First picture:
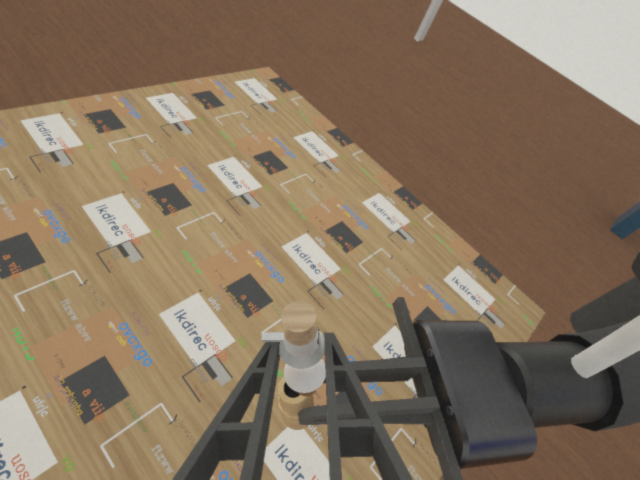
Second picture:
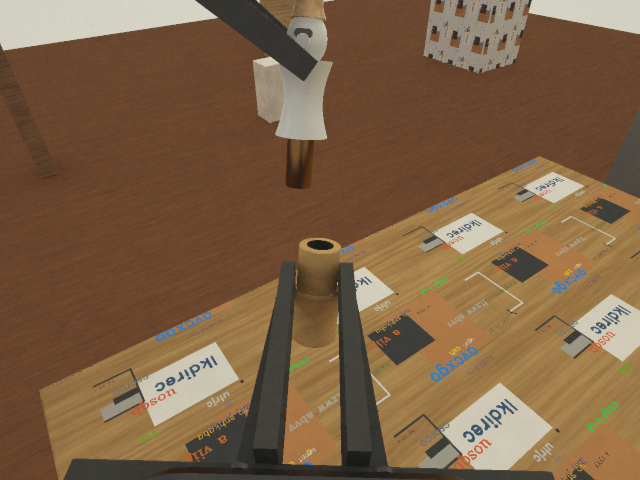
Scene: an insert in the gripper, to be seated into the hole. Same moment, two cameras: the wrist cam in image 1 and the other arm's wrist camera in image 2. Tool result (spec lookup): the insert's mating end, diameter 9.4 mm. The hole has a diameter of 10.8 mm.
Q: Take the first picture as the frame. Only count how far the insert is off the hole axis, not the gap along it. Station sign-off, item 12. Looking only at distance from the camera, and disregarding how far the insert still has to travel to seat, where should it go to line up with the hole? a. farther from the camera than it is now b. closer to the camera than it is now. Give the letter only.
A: a

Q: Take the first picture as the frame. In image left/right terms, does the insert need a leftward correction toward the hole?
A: Yes

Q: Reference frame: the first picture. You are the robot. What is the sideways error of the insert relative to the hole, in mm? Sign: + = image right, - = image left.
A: +6 mm
